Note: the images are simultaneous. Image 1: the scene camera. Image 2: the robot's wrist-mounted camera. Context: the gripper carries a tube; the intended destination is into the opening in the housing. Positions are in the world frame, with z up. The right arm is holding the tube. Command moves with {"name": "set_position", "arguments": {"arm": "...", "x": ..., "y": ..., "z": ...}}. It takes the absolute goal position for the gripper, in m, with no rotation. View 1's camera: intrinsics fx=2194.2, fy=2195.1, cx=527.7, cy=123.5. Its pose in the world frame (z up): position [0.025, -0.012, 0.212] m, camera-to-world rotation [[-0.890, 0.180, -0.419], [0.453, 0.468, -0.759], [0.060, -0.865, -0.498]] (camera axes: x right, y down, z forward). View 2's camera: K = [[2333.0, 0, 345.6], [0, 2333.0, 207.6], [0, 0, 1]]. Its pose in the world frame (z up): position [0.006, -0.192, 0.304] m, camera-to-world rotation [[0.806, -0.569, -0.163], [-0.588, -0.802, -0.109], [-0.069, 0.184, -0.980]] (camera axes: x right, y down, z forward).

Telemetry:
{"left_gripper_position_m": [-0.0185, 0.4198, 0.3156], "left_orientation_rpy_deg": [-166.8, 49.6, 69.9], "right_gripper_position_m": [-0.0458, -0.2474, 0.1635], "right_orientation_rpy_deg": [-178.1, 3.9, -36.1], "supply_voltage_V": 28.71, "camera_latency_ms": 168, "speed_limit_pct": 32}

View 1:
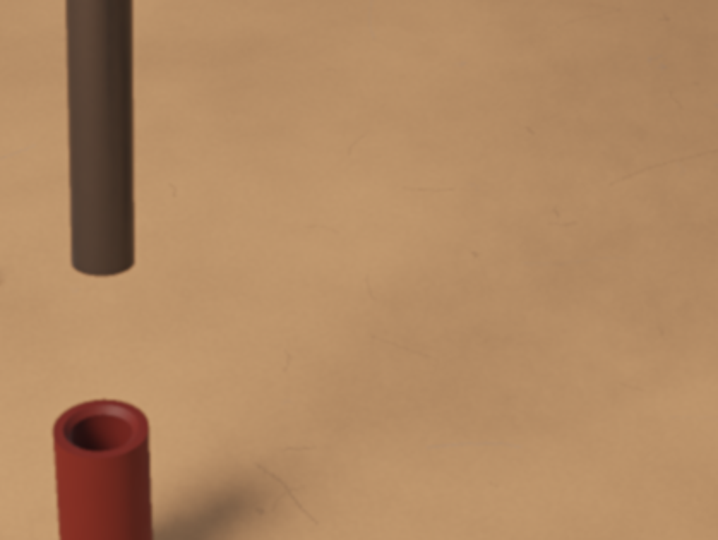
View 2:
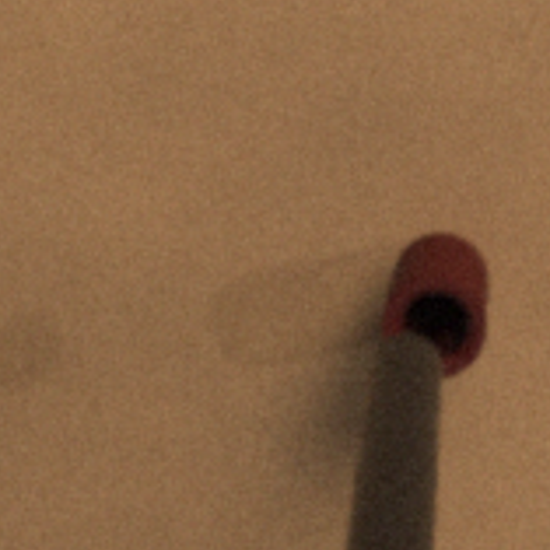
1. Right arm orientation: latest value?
[-178.1, 3.9, -36.1]
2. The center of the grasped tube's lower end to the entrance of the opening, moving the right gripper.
{"name": "set_position", "arguments": {"arm": "right", "x": -0.0455, "y": -0.2506, "z": 0.1349}}
